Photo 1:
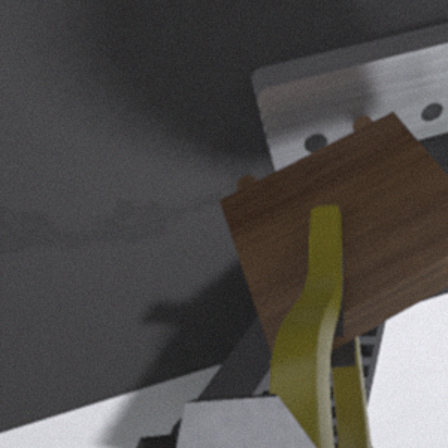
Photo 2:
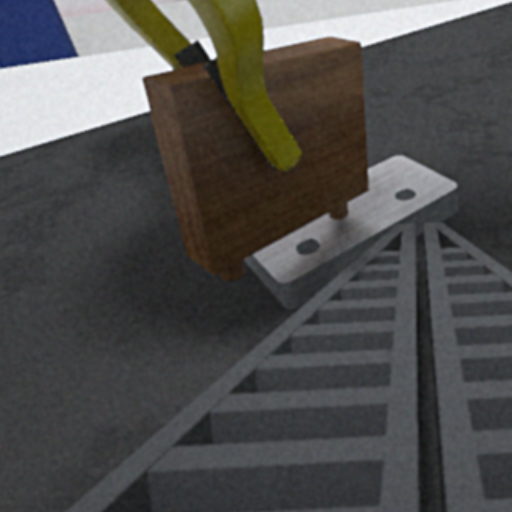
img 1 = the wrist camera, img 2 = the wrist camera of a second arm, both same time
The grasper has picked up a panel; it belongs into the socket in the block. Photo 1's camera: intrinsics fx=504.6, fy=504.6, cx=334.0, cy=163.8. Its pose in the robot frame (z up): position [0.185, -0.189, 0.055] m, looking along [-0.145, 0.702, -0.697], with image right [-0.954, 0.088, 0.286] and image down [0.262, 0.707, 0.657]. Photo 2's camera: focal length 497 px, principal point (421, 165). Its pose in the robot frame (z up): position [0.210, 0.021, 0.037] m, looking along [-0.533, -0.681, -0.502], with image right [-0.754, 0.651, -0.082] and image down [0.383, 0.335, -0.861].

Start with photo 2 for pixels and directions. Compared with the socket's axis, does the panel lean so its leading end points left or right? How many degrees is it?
6° left
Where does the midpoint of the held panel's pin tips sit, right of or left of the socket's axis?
Left
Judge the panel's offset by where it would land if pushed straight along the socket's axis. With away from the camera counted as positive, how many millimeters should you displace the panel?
8.2 mm
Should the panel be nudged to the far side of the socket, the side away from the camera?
Yes
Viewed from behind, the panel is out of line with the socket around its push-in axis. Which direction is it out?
Counterclockwise
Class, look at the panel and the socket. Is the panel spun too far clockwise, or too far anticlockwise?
anticlockwise
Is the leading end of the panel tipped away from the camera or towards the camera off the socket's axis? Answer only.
Towards
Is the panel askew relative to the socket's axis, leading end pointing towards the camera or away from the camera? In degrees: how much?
2° towards
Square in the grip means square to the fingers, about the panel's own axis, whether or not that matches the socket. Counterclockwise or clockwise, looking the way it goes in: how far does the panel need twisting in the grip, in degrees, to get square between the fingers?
clockwise, 5 degrees
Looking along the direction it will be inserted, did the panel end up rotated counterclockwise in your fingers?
Yes
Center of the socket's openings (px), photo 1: (375, 127)
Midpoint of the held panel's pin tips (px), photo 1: (304, 152)
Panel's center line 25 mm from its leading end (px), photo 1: (339, 213)
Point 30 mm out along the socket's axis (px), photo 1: (415, 199)
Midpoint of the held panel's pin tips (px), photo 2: (291, 242)
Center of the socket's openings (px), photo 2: (359, 218)
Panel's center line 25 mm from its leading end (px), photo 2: (279, 163)
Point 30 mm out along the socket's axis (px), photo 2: (344, 132)
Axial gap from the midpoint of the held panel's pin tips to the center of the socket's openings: 3.3 mm
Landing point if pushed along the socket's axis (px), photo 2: (293, 251)
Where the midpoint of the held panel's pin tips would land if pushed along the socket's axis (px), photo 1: (301, 144)
